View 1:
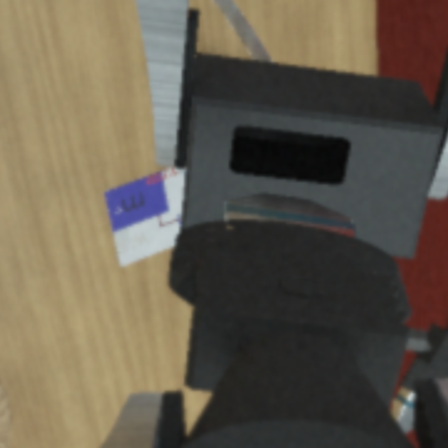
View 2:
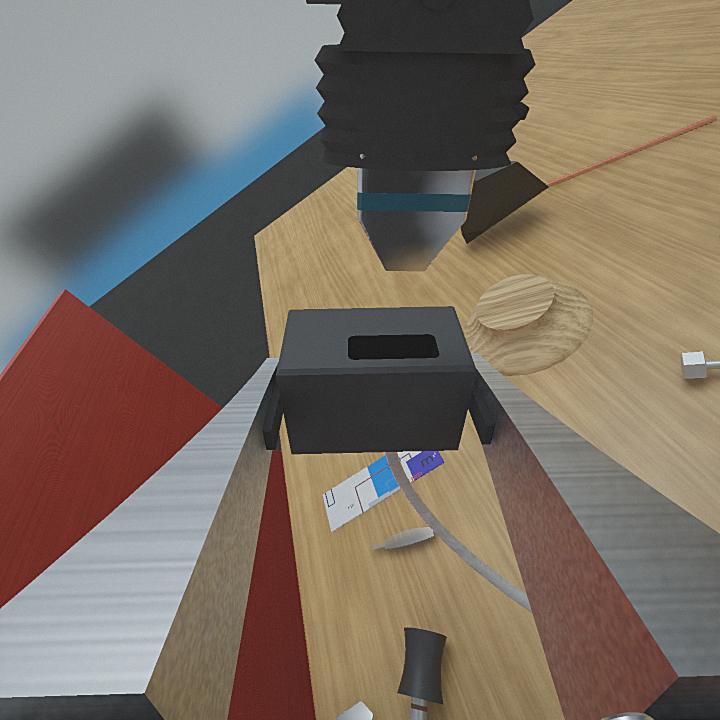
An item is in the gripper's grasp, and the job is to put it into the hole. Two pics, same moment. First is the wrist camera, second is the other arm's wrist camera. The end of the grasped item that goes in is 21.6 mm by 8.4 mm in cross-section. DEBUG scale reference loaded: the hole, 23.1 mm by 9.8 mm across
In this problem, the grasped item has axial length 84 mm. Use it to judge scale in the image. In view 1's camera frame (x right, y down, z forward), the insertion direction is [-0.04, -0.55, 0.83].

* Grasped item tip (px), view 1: [284, 205]
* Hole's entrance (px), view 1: [289, 155]
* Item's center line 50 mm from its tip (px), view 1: [294, 337]
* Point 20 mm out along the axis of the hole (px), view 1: [295, 195]
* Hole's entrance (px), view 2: [392, 346]
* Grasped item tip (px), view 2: [404, 267]
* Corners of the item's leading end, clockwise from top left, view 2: [384, 263], [423, 263], [425, 271], [385, 270]
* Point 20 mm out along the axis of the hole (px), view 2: [396, 277]
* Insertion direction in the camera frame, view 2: [0.01, 0.76, 0.65]
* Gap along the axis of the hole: 21.8 mm
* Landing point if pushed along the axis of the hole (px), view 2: [399, 343]
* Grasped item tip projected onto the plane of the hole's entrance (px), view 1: [279, 161]
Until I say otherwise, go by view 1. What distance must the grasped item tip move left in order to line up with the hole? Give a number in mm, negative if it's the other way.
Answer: -2.2
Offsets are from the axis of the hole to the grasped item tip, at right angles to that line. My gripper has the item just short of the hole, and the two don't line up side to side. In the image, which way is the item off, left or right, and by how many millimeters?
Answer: Left, 2.2 mm
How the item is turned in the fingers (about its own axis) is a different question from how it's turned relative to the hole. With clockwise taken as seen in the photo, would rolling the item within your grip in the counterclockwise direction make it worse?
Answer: No
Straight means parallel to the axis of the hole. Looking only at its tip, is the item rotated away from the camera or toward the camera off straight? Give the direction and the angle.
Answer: Away from the camera, 2°
